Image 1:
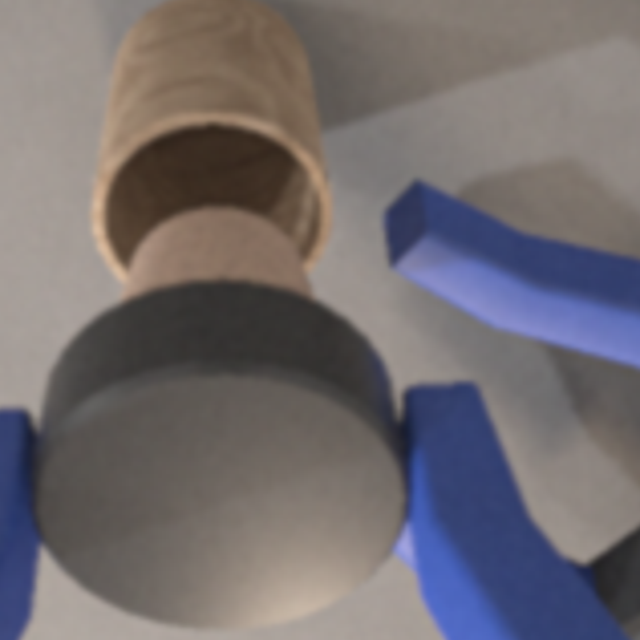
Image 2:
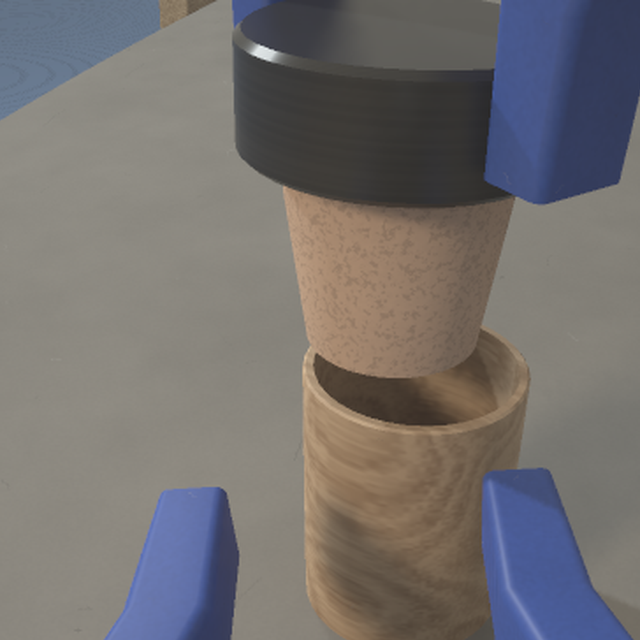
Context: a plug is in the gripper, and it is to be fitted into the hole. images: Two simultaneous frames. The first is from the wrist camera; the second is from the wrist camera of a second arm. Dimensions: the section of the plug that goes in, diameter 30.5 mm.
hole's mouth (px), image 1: (212, 219)
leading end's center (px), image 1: (217, 283)
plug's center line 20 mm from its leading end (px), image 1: (218, 374)
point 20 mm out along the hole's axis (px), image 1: (213, 302)
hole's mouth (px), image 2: (417, 364)
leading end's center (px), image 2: (392, 330)
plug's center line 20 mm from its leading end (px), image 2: (398, 203)
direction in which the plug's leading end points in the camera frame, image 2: [-0.03, 0.76, 0.65]
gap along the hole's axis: 8.0 mm
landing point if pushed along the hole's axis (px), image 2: (389, 377)
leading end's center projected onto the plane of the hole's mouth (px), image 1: (216, 251)

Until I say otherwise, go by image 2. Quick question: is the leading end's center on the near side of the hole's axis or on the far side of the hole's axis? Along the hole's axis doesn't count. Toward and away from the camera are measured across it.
near side

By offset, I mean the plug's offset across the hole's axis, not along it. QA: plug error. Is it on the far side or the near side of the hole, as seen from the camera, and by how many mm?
Near side, 3.8 mm

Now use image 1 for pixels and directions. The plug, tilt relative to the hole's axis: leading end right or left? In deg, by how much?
0°
